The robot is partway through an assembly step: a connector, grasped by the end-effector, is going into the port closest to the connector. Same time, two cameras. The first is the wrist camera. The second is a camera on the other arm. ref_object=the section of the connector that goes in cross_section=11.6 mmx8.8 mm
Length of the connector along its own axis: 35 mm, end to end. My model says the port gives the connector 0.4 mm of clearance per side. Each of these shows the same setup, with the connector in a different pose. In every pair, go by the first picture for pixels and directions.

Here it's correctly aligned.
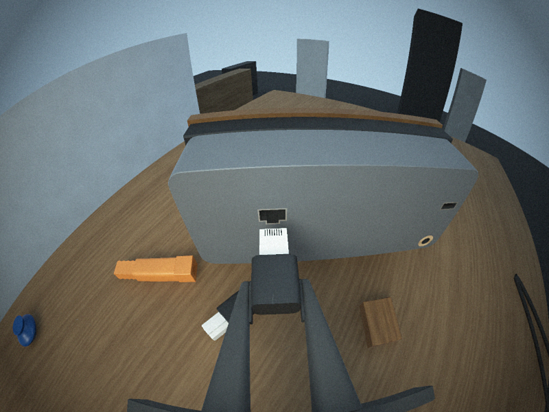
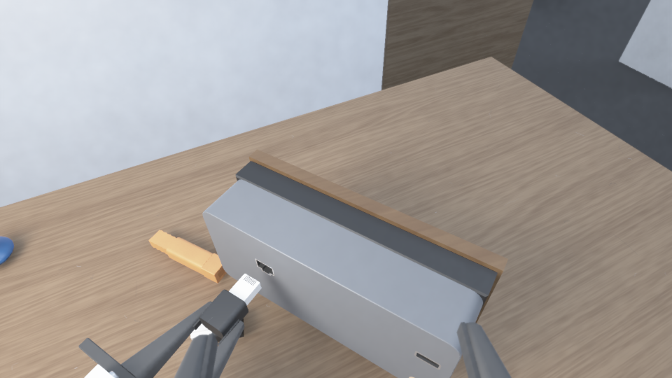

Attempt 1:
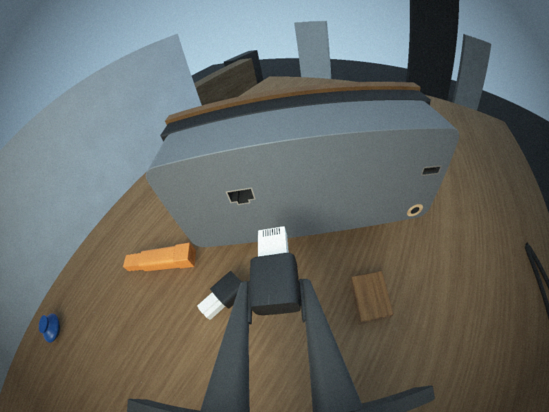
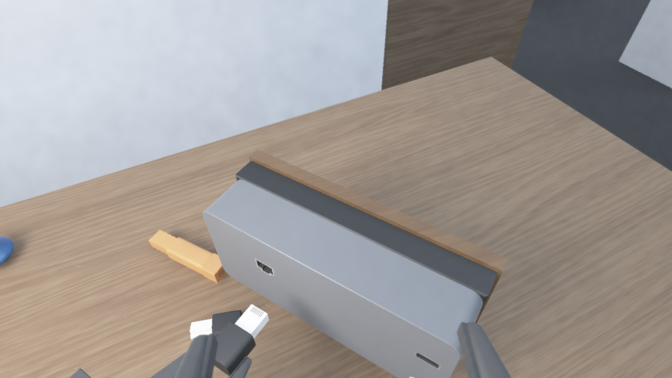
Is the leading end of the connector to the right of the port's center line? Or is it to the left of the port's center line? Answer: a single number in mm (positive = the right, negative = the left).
15.4
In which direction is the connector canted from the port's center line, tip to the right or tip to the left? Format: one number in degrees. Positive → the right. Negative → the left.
0.6
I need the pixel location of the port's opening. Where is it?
[240, 195]
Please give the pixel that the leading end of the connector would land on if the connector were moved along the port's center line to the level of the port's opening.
[271, 194]
